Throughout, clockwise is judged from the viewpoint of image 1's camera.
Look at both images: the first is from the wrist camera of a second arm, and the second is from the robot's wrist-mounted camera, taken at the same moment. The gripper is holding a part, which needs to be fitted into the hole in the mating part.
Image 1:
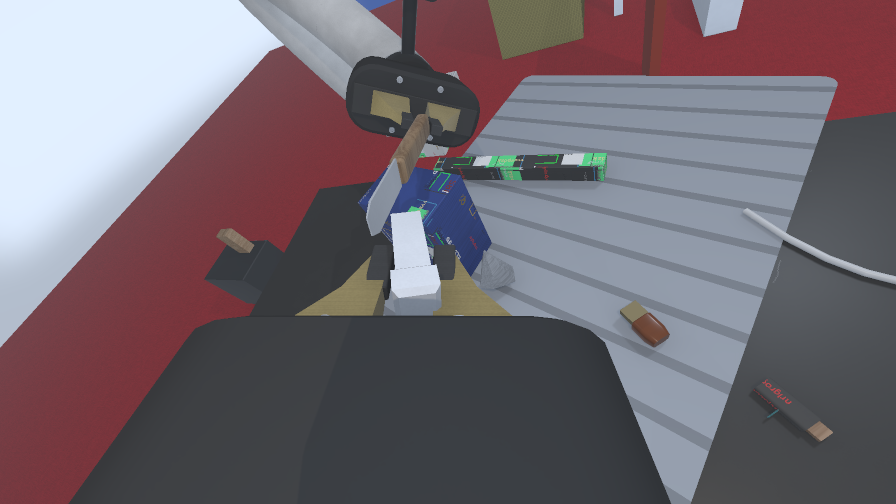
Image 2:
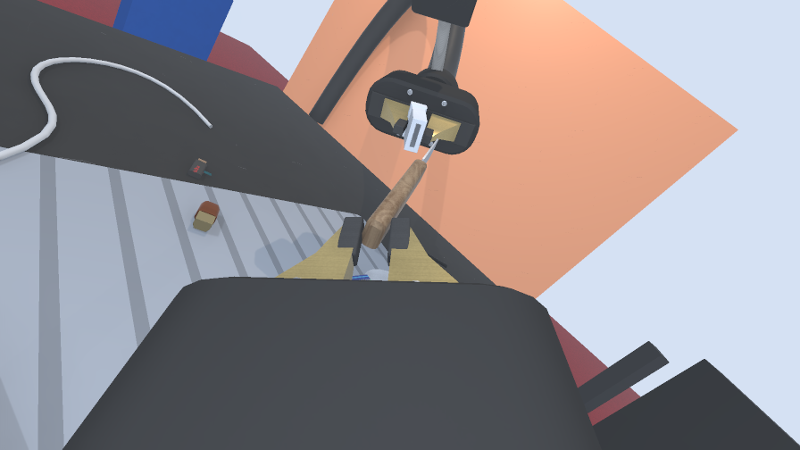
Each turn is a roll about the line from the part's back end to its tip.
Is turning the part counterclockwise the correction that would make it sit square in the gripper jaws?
no
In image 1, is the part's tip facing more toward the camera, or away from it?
toward
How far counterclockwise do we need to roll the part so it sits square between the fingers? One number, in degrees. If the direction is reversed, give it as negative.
-22
